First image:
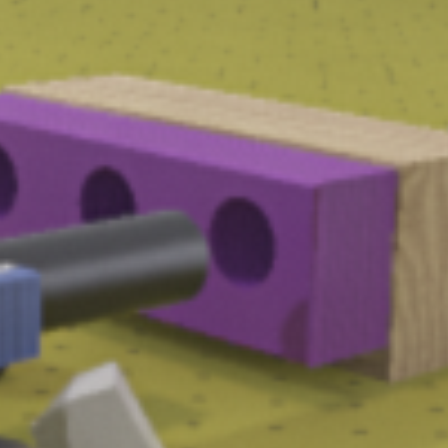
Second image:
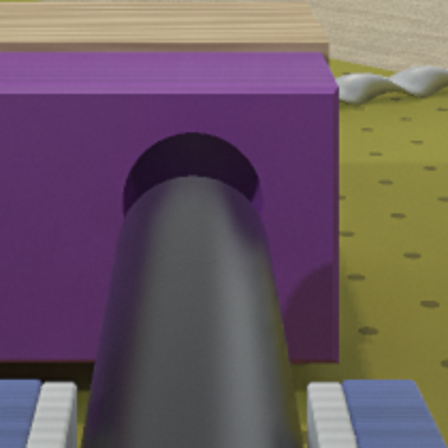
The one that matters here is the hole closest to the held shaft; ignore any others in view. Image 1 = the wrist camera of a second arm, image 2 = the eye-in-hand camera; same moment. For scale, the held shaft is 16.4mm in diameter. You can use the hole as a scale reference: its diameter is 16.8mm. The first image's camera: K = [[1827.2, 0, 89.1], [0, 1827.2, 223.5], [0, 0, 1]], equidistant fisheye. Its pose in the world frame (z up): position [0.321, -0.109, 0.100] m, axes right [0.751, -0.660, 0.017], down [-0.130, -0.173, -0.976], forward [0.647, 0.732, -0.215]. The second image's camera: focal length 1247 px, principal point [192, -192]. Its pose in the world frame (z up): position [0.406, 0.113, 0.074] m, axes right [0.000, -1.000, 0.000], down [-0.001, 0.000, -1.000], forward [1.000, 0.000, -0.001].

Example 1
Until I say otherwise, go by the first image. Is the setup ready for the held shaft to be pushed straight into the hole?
Yes. It's lined up and straight, so slide it straight in.
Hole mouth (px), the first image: [241, 242]
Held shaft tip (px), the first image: [175, 256]
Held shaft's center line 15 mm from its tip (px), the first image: [111, 269]
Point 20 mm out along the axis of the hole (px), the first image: [161, 258]
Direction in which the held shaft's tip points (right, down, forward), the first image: [0.75, -0.13, 0.65]
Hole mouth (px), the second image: [192, 202]
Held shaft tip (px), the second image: [192, 253]
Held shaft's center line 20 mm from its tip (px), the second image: [192, 333]
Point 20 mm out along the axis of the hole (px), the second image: [192, 264]
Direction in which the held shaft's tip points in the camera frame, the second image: [0.00, 0.00, 1.00]
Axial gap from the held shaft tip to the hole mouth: 16 mm
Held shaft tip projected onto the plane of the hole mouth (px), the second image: [192, 203]
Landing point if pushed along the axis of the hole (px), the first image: [241, 243]
